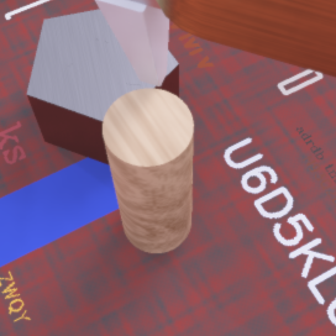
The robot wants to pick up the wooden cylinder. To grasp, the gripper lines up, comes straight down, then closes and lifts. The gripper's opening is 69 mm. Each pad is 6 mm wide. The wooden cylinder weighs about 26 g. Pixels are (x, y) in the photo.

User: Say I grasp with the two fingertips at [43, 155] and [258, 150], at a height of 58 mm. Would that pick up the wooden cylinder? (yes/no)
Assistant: yes
